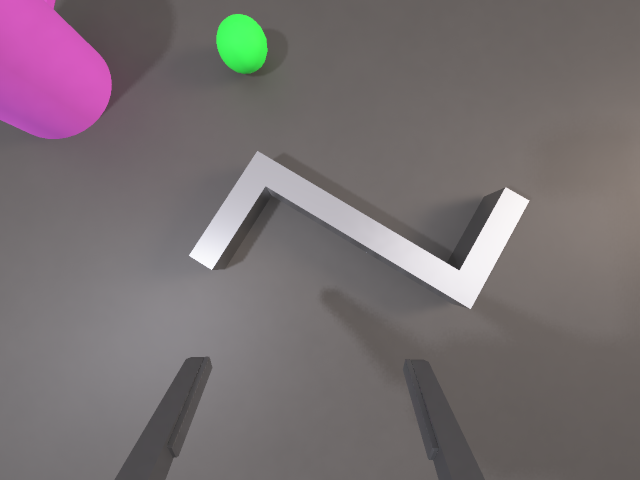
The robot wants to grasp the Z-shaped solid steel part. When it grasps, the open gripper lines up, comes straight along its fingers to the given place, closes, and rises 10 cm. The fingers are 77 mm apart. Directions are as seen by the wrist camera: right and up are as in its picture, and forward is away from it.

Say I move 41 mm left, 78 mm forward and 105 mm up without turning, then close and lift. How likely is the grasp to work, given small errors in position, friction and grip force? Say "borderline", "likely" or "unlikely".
unlikely

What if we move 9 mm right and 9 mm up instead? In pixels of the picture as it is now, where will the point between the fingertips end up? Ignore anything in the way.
(329, 340)

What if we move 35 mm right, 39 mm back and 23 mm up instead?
(437, 342)

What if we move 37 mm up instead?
(307, 271)

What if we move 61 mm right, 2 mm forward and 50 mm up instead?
(457, 237)
